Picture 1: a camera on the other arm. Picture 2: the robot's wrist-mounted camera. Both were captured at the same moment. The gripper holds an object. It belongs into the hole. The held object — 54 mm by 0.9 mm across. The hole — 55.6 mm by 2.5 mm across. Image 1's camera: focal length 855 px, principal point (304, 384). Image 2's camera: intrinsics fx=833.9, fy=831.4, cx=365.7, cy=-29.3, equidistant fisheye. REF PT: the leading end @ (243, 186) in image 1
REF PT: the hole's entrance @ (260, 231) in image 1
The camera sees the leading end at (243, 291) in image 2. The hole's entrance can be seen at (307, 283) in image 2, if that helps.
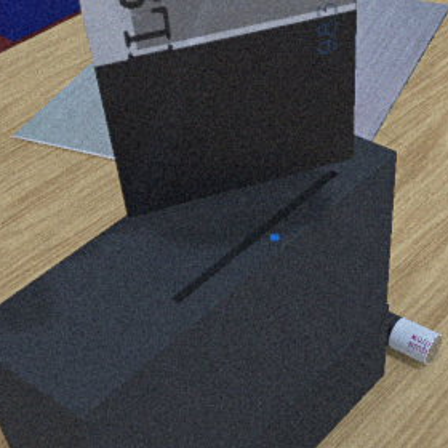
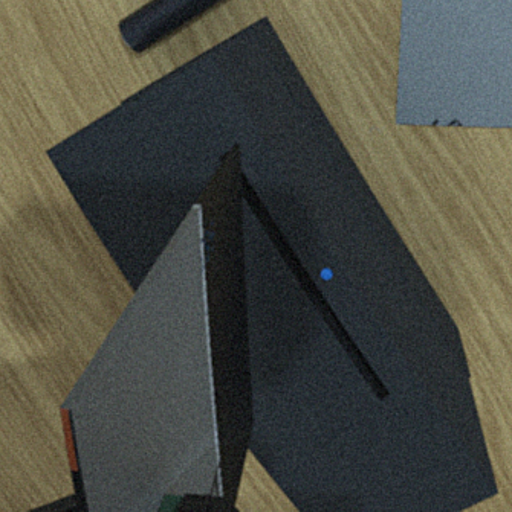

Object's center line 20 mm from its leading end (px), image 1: (236, 106)
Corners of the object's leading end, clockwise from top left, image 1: (133, 214), (346, 158), (348, 160), (134, 216)
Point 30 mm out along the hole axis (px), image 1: (251, 110)
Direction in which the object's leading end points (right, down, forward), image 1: [0.02, 0.66, 0.75]
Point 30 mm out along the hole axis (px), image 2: (294, 360)
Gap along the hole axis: 5 mm
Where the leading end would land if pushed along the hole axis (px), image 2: (247, 281)
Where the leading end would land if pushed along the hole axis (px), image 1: (245, 204)
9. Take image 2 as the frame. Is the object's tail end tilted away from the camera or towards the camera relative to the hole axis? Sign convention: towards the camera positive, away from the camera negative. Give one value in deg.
0
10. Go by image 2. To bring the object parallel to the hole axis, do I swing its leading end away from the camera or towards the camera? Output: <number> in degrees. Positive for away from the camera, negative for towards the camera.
0
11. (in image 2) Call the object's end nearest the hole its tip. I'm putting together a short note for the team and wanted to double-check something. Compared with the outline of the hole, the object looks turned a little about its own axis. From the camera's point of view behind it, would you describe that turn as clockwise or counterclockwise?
Clockwise
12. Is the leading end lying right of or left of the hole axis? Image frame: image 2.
Left
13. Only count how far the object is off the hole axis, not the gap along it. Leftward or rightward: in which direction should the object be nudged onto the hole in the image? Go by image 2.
Rightward
